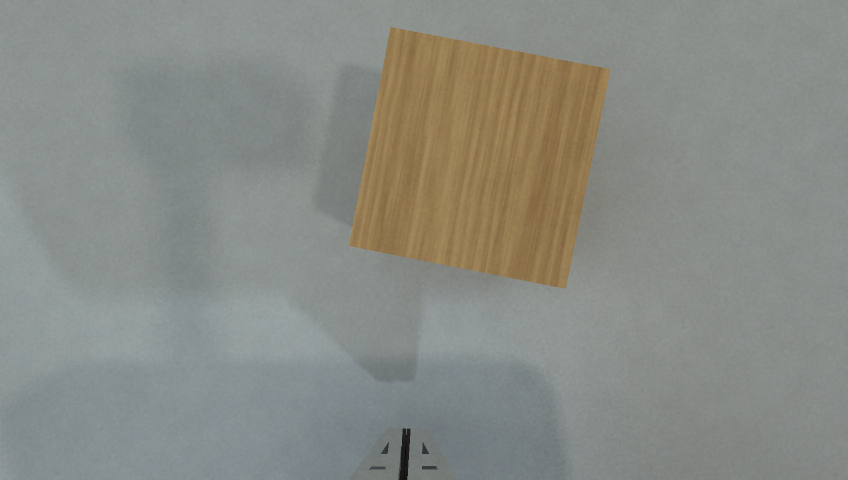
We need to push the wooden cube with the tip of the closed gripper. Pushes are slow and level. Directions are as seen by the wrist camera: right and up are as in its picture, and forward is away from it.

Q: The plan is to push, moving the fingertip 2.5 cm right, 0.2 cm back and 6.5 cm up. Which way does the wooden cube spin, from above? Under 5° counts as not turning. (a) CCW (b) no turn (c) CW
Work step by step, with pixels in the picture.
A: The push goes from (407, 437) to (502, 189).
In the picture, it goes mostly up.
The center of mass is at (468, 173). Projected to the push's height, it's at (464, 179).
The push's line passes right of the center of mass.
Pushing up, right of the center of mass, turns it counterclockwise.
Answer: a
